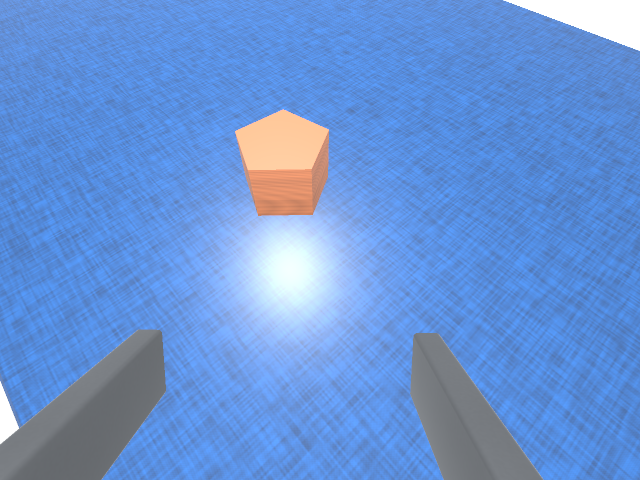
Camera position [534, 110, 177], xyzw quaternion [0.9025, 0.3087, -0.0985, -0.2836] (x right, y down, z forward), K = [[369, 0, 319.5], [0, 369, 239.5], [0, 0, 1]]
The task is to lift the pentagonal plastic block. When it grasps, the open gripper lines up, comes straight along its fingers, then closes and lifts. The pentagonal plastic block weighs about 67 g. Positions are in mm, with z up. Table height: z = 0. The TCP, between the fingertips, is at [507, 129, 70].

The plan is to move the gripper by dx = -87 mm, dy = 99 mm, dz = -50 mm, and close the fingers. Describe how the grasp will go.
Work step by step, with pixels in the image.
Open fingertips: [233, 166] and [351, 167]
Their height above the table: 20 mm
Way in: clear.
The fingers overlap it by 28 mm from their tips.
Width at the pads: 51 mm
Once gripped, the pads press on it about 20° from head-on.
Weight: about 67 g
Center of mass: [284, 165]
The pads can hold that.
Answer: It's held firmly, and lifts cleanly.

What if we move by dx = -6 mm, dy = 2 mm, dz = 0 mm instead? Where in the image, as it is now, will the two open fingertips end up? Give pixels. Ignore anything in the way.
[155, 343] and [395, 346]
